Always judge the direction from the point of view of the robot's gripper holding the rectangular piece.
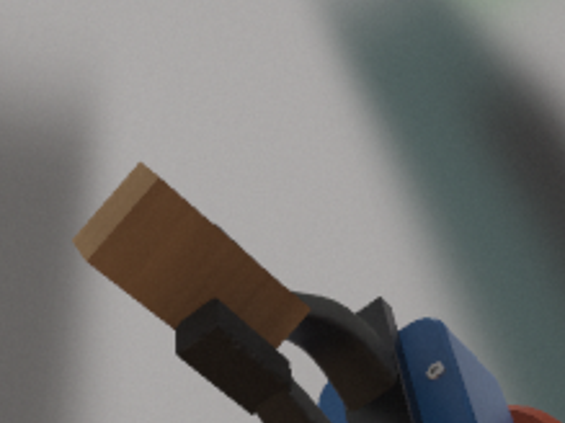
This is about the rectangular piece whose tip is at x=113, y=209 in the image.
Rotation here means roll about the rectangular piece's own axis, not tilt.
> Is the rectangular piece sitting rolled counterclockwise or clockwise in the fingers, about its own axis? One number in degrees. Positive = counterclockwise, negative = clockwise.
-24
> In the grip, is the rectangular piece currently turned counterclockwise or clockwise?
Clockwise
